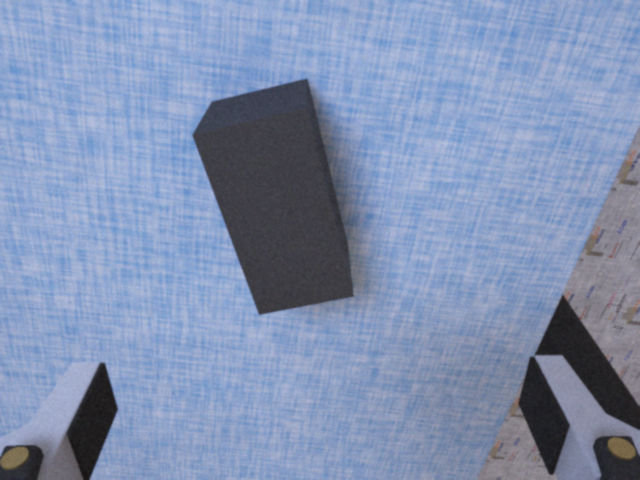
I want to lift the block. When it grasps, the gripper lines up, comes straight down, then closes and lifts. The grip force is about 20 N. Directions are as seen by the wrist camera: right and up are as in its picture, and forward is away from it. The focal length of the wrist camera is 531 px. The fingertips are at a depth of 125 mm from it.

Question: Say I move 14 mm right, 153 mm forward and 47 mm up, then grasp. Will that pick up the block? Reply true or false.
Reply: false

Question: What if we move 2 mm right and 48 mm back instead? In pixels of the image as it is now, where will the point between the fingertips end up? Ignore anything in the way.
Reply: (332, 472)

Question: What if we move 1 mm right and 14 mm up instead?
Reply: (321, 323)

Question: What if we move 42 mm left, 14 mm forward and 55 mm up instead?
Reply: (157, 158)

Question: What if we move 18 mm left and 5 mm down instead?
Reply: (241, 402)
